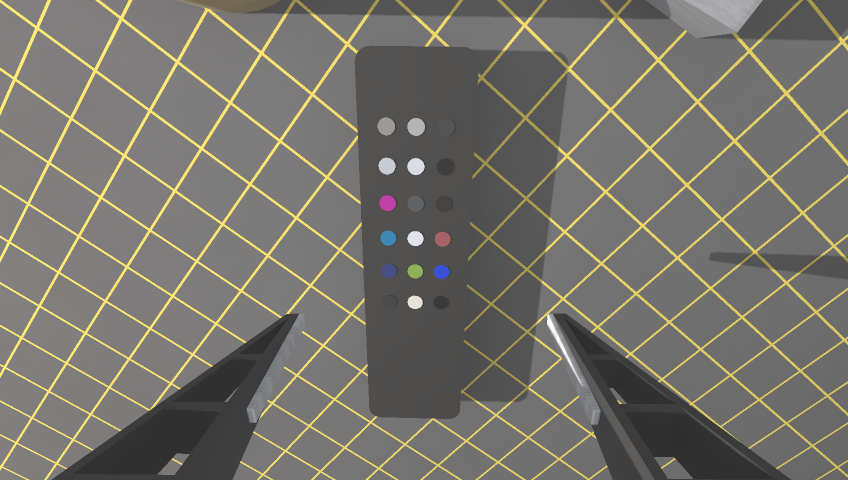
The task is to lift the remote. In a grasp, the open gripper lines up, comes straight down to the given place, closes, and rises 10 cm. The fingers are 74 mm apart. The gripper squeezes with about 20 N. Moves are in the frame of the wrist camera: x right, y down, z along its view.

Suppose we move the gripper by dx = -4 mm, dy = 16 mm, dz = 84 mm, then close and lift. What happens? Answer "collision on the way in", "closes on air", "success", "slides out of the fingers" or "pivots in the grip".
success
